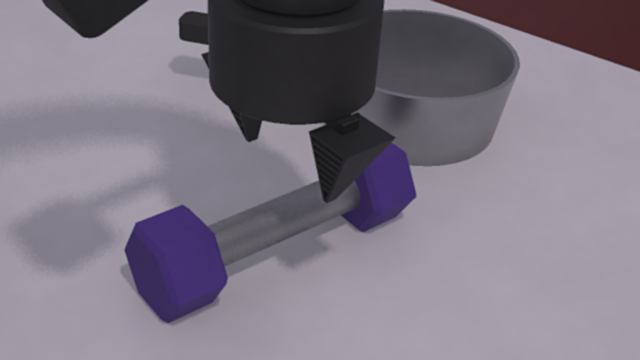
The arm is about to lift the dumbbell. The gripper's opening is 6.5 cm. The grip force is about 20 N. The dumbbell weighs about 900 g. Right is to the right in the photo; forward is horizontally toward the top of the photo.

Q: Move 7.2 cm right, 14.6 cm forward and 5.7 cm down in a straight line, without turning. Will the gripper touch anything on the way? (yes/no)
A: yes
